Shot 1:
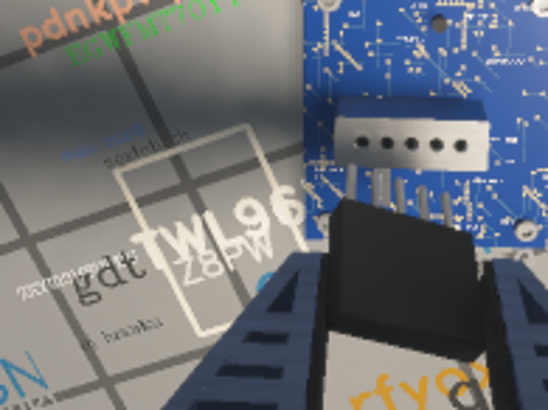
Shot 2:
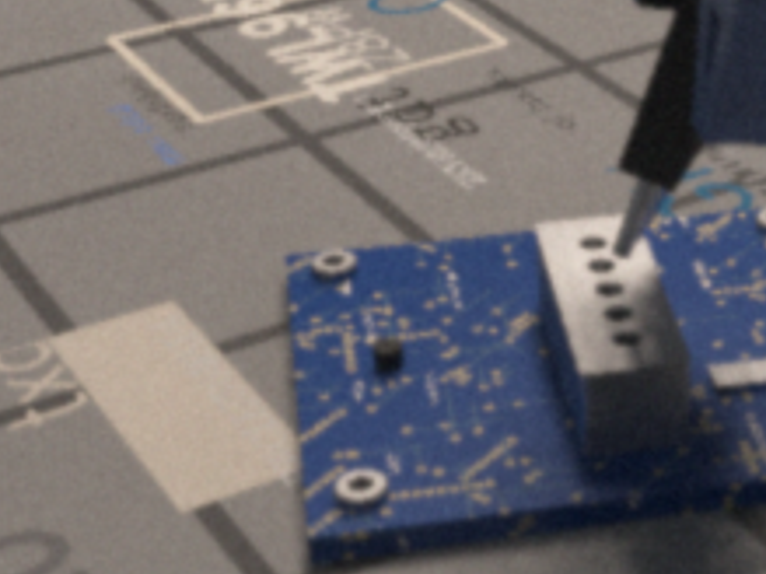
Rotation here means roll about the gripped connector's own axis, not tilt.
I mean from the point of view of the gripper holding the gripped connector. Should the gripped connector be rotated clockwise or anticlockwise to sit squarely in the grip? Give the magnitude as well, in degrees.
24° anticlockwise
